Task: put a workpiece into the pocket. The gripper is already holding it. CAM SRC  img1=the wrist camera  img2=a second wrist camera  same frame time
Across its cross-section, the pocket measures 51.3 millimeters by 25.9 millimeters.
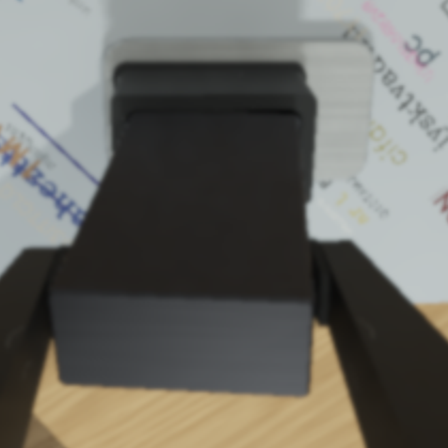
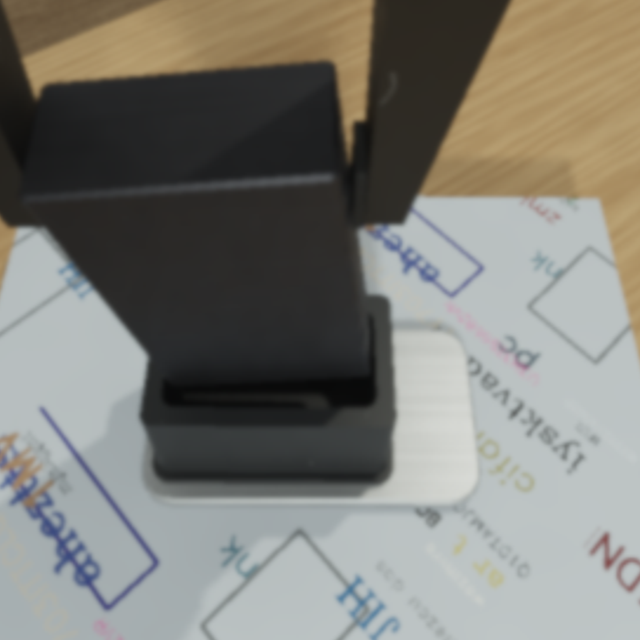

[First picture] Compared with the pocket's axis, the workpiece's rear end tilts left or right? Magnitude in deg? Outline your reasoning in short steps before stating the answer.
Leading end at x=214, y=149
50 mm back along its center line: x=198, y=238
If it were straight, that would be at x=223, y=220
The difference has a component of 27.0 px left
At about 4.42 px/mm, that's 27.0 / 4.42 = 6.1 mm
Its rear end leans asin(6.1 / 50) = 7° that way, so its leading end points right
So: left, 7°
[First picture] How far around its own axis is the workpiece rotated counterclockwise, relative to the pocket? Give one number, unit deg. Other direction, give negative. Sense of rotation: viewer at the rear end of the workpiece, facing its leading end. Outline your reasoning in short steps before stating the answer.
Across its leading end, its midline runs from x=134, y=147 to x=295, y=150
Matched to the pocket, that would run from x=134, y=146 to x=295, y=152
So it's rolled about 1° counterclockwise
So: +1
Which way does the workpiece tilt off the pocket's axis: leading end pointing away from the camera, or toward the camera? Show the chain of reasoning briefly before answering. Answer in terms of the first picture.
If it were straight, the workpiece would be seen about 19° from end-on
It's seen about 24° from end-on
Its rear end leans 24 - 19 = 5° away from the camera, so its leading end points toward the camera
So: toward
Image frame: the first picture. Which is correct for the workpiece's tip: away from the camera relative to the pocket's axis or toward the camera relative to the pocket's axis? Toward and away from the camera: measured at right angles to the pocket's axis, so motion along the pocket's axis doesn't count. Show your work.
The first picture: leading end at x=214, y=149, pocket at x=213, y=151
The second picture: leading end at x=270, y=336, pocket at x=271, y=356
Let g be the gap along the axis, d the offset away from the first picture's camera, and s the offset to the right in the first picture
s ≈ 0.2 mm
In the first picture it looks -0.7 mm out along the axis: 0.33 g + 0.94 d = -0.7
In the second picture it looks 4.7 mm out along the axis: 0.42 g - 0.91 d + 0.01 s = 4.7
Solving: g = 5.4 mm, d = -2.7 mm
So: toward
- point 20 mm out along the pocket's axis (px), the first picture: x=216, y=175
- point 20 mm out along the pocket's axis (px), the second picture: x=267, y=318
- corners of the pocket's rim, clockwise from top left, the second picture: x=171, y=308, x=373, y=309, x=377, y=408, x=159, y=407
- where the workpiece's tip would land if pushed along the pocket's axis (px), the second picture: x=270, y=346
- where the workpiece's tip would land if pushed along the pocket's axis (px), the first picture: x=213, y=143
